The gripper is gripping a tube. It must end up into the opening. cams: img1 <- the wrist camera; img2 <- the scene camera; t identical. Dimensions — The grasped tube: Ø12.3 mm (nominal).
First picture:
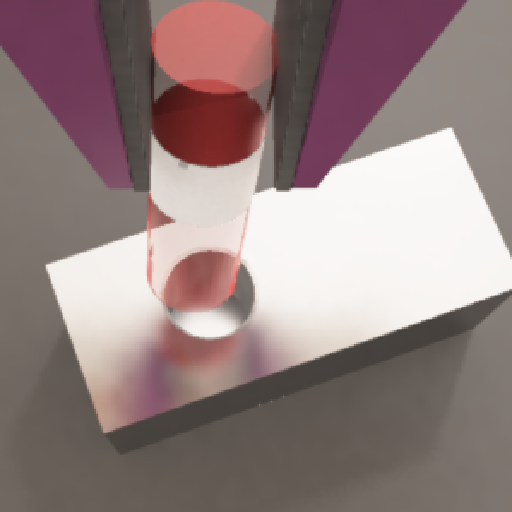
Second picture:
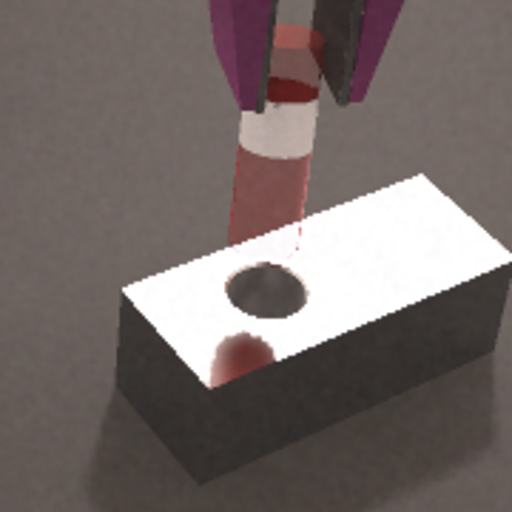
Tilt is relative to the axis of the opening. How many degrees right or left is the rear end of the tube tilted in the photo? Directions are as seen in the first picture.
4.7° right.

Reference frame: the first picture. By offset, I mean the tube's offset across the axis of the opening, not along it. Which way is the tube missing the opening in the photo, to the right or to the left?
It's missing it to the left.

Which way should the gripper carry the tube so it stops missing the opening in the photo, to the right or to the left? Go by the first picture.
It should carry it to the right.

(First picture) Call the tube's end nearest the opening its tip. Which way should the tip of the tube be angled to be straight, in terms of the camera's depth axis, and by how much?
Away from the camera, 14.0°

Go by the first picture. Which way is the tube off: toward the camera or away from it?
Toward the camera, 2.5 mm.

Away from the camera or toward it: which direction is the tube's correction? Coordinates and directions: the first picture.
Away from the camera.
